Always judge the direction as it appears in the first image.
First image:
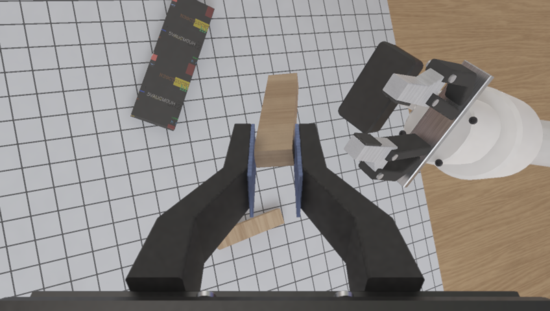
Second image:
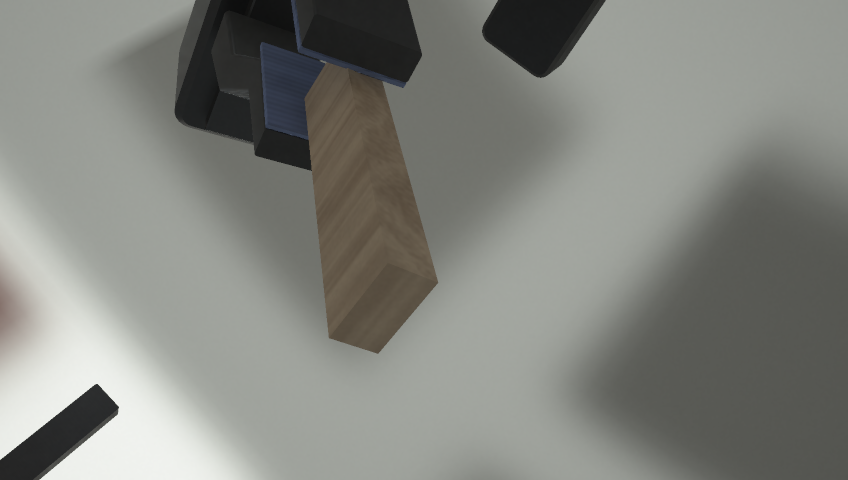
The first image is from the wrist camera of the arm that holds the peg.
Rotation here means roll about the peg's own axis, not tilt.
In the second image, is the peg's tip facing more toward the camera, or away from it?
Toward
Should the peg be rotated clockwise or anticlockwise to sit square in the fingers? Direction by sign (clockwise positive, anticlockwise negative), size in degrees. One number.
7.5
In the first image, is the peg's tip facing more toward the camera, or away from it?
Away
